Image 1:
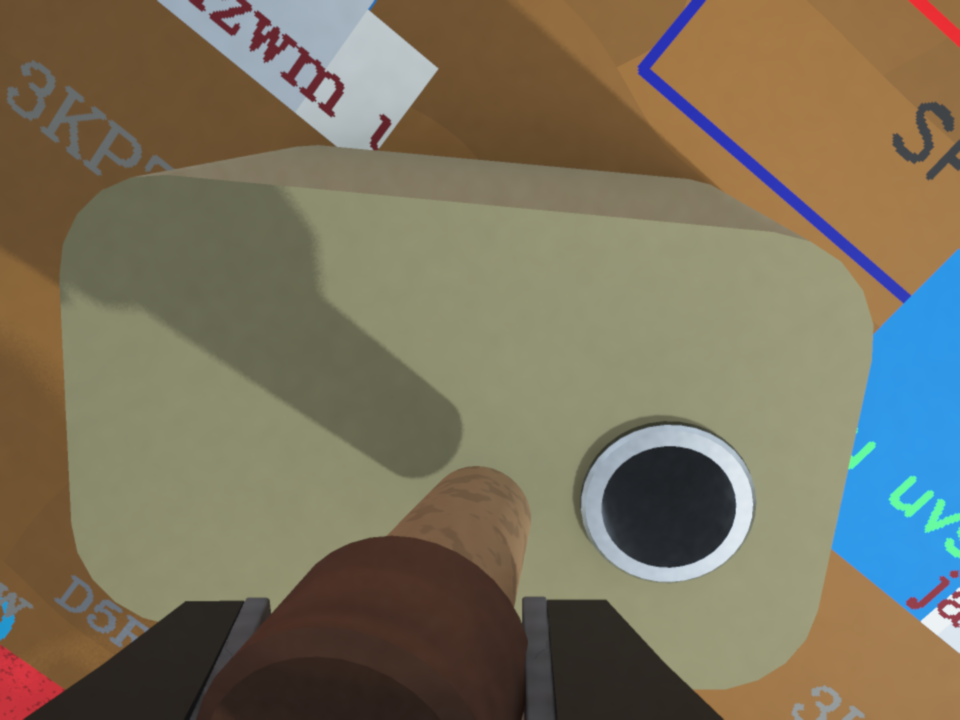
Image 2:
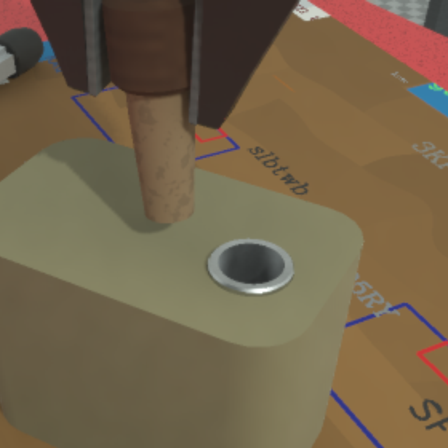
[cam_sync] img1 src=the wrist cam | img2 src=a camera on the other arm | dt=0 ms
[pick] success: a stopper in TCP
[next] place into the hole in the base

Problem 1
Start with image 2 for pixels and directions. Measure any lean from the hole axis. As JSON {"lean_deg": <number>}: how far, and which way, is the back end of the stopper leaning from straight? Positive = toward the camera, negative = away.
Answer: {"lean_deg": -7}
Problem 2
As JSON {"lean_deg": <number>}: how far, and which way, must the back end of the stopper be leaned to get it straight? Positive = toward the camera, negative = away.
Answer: {"lean_deg": 7}
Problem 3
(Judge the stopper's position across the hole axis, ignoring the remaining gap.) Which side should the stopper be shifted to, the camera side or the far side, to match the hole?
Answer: The camera side, 7.3 mm.
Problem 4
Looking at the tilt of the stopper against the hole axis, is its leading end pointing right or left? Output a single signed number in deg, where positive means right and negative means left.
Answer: 4
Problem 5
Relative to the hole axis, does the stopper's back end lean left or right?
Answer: left
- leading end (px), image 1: [479, 515]
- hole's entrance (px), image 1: [668, 508]
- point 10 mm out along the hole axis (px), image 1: [682, 560]
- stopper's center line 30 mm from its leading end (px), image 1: [376, 708]
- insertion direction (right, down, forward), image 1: [0.08, -0.28, 0.96]
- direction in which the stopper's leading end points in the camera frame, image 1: [0.19, -0.20, 0.96]
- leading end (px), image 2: [169, 211]
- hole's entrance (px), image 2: [251, 263]
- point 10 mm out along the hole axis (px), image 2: [255, 216]
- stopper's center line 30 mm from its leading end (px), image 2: [156, 37]
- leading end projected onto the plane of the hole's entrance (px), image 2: [169, 236]
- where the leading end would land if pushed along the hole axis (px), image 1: [484, 489]
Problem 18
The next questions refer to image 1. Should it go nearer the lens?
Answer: No
